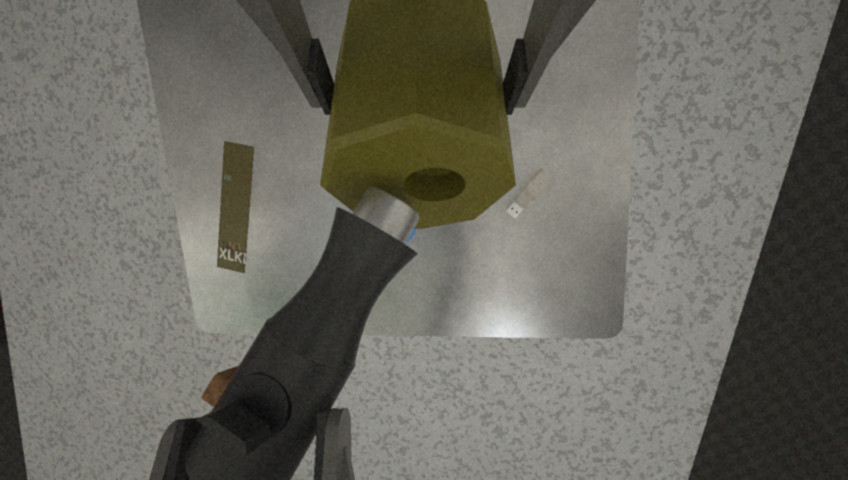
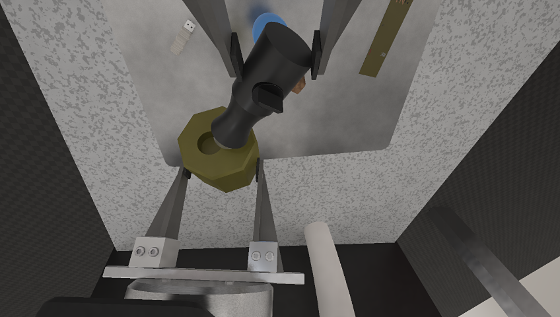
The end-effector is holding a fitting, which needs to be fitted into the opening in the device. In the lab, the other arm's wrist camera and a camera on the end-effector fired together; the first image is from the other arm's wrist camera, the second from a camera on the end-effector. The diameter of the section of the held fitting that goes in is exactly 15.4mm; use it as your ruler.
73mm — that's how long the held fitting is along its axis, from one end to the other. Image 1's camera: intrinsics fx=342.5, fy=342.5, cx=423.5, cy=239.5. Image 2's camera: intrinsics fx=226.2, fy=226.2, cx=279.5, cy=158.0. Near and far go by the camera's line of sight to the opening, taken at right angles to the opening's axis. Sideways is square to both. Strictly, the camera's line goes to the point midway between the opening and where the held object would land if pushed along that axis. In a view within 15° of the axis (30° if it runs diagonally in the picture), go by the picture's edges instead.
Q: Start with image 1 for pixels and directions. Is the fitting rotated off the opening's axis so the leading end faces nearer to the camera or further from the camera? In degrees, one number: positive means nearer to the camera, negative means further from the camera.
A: 17
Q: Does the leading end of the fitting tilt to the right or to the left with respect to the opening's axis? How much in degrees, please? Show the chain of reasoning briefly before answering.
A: Leading end at [394, 202]
50 mm back along its center line: [291, 377]
If it were straight, that would be at [386, 419]
The difference has a component of 109.6 px to the left
At about 4.53 px/mm, that's 109.6 / 4.53 = 24.2 mm
Its rear end leans asin(24.2 / 50) = 29° that way, so its leading end points to the right
=> 29 degrees right
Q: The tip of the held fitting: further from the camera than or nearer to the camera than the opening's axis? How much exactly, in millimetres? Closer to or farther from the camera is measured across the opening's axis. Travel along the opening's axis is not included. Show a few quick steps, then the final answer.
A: Image 1: leading end at [394, 202], opening at [434, 186]
Image 2: leading end at [225, 139], opening at [209, 142]
Let g be the gap along the axis, d the offset away from image 1's camera, and s the offset to the right in image 1
s ≈ -10.3 mm
In image 1 it looks 4.0 mm out along the axis: 0.85 g + 0.53 d + 0.04 s = 4.0
In image 2 it looks 9.0 mm across the axis (right is positive): 0.64 d - 0.77 s = 9.0
Solving: g = 4.1 mm, d = 1.7 mm
=> 1.7 mm further
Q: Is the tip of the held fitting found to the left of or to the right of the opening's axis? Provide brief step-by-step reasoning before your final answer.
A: Leading end at [394, 202], opening at [434, 186]
Gap along the axis ≈ 4.1 mm
Pushed straight in, it lands at [395, 188]
Its miss has a component of 39.3 px to the left
Scale that way ≈ 3.82 px/mm
Offset = 39.3 / 3.82 = 10.3 mm
=> Left
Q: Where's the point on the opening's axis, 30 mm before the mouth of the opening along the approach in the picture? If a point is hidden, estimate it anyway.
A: [436, 299]
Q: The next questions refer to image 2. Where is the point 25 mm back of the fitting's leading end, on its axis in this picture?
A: [241, 115]
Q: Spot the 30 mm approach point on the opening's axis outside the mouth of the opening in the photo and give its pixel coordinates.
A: [195, 120]
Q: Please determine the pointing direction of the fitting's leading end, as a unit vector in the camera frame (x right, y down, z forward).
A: [-0.54, 0.47, 0.70]
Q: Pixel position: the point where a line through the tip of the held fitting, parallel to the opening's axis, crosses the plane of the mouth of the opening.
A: [226, 141]
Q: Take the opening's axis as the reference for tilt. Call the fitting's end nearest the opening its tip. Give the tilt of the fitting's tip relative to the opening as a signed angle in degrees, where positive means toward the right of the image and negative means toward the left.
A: -33°
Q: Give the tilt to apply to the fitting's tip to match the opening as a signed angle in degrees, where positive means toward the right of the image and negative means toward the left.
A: +33°
